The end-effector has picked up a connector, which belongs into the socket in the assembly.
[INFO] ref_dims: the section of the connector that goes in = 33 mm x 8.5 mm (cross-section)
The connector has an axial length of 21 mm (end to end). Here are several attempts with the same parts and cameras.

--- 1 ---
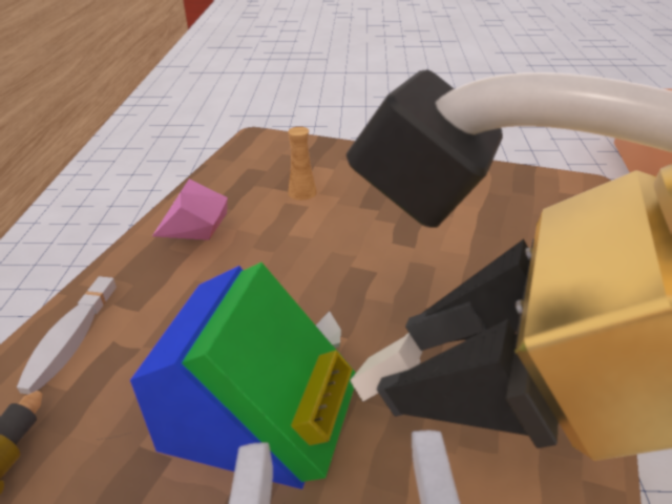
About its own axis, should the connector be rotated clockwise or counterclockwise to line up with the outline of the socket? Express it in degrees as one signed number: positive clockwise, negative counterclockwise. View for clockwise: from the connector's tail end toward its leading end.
-27
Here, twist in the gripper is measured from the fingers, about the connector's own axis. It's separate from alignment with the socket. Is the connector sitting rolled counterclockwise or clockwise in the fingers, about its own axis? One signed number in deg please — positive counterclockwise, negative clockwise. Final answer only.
-16
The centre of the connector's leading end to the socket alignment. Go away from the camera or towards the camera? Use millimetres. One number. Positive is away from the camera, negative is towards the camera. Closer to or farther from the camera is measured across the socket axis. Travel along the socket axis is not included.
+0.3
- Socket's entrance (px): [332, 393]

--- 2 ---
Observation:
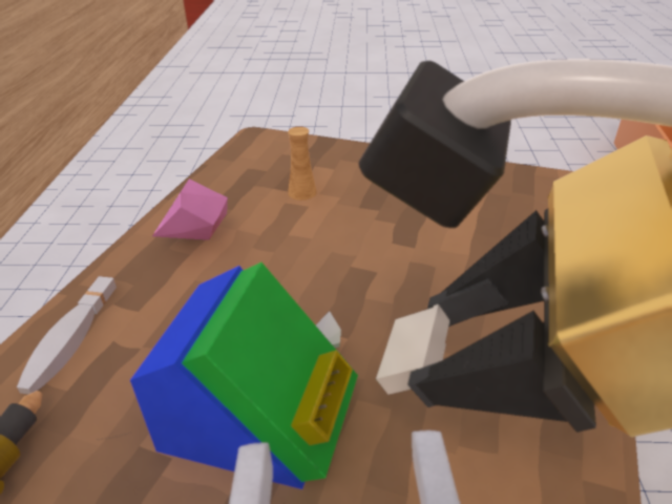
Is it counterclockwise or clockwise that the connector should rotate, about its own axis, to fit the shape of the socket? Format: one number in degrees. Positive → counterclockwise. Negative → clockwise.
+2
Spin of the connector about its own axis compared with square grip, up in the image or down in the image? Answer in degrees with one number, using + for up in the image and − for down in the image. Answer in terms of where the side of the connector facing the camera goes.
0
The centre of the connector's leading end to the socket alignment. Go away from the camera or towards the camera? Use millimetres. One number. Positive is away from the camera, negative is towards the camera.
-11.5
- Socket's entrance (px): [332, 393]

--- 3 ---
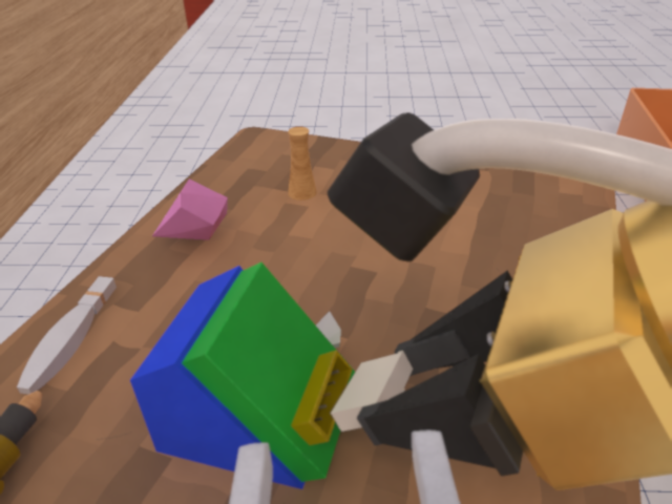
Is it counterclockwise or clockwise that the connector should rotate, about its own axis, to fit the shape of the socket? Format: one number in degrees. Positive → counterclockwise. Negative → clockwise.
+13
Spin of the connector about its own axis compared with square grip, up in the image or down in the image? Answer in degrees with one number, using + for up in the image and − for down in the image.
0
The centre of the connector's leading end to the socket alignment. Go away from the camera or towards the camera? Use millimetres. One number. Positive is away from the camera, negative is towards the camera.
-5.3
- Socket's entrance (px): [332, 393]

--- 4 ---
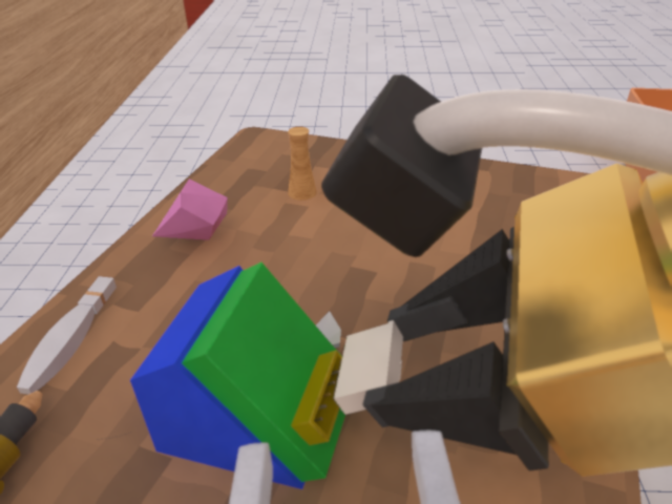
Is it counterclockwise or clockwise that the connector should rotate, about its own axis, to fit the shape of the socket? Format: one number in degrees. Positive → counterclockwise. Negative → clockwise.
0
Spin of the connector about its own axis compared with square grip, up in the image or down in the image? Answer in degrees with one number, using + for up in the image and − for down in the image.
+1
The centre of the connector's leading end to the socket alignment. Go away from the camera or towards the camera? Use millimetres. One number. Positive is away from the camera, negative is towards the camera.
+5.1
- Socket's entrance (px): [332, 393]

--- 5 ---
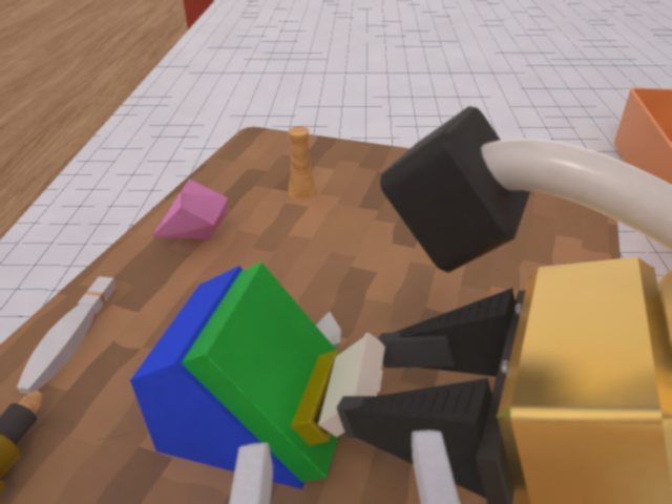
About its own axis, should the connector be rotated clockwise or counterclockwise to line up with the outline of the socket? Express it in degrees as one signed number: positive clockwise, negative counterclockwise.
+3
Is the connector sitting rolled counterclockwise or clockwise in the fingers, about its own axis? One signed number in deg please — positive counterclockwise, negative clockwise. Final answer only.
+16
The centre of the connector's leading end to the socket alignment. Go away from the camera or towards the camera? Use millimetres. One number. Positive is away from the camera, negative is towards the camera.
+3.8
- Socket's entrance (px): [332, 393]

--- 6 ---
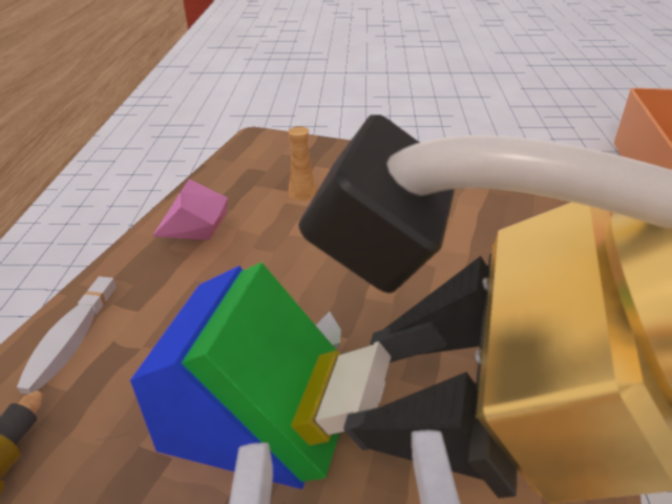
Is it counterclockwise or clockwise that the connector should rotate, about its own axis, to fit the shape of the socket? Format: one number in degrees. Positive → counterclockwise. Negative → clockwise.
0
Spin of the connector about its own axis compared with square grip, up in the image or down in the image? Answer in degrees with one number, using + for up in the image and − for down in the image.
0
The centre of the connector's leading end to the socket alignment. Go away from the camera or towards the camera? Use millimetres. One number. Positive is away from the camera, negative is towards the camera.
0.0
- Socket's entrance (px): [332, 393]

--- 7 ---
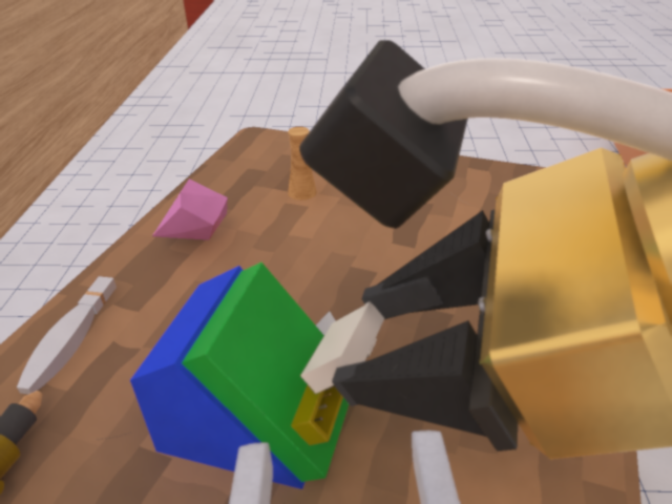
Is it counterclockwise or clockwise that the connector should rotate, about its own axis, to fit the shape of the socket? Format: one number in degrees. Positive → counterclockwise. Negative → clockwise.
+9
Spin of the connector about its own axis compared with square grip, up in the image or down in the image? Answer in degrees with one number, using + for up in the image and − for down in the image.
+9
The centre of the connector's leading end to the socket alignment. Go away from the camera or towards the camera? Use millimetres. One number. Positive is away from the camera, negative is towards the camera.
+10.8
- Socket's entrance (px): [332, 393]

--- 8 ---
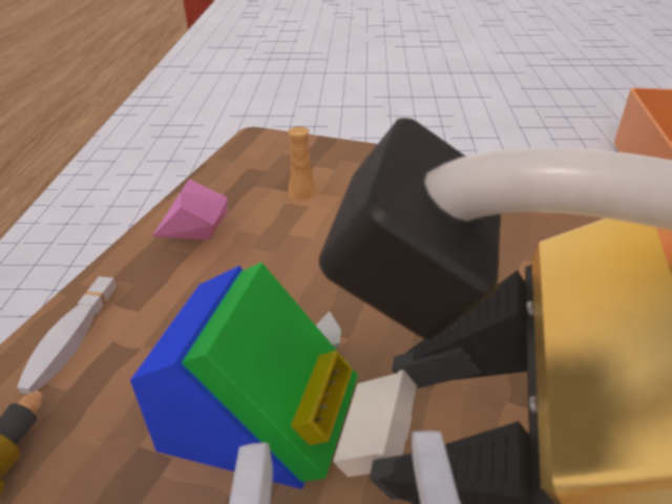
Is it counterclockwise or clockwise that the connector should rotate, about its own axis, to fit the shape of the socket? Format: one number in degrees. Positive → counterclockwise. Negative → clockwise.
0
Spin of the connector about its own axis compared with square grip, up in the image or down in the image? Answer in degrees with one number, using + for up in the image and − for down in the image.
+3
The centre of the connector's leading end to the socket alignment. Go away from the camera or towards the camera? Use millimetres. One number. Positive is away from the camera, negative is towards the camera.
+15.4
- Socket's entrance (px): [332, 393]
